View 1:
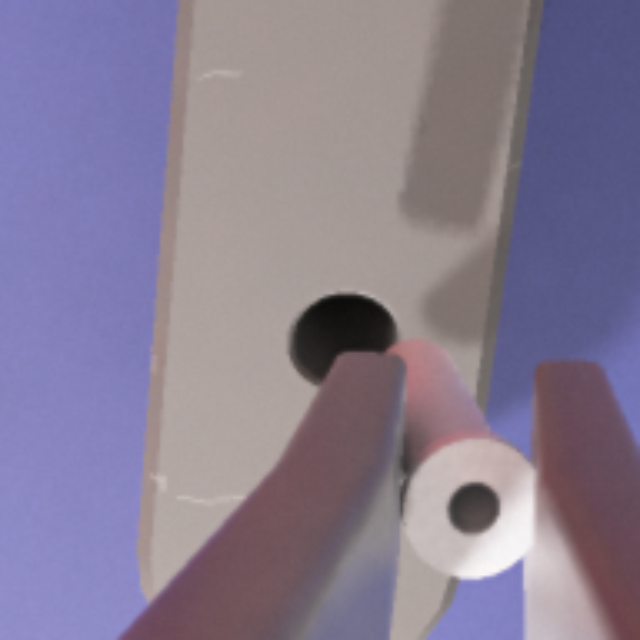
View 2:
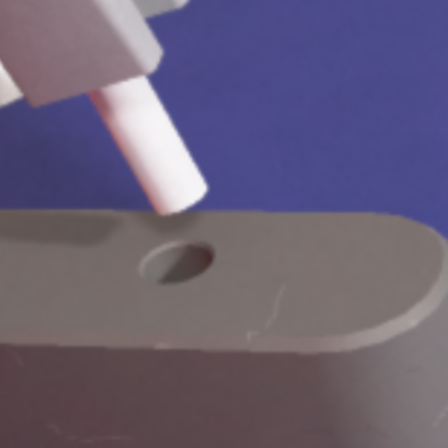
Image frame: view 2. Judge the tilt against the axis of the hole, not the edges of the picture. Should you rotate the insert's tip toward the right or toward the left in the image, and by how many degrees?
Toward the left, 13°

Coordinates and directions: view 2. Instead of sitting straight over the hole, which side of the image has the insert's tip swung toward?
Right

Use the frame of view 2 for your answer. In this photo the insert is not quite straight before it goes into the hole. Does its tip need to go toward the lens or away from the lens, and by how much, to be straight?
Away from the lens, 11°

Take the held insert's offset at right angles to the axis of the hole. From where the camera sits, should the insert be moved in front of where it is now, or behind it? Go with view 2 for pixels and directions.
in front

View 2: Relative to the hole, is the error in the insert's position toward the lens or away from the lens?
Away from the lens

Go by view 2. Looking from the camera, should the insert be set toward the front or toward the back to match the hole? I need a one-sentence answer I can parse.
It should be set toward the front.

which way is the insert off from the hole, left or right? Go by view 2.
right

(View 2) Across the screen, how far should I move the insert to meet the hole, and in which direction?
2 mm to the left

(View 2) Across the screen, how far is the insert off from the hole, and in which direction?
2 mm to the right
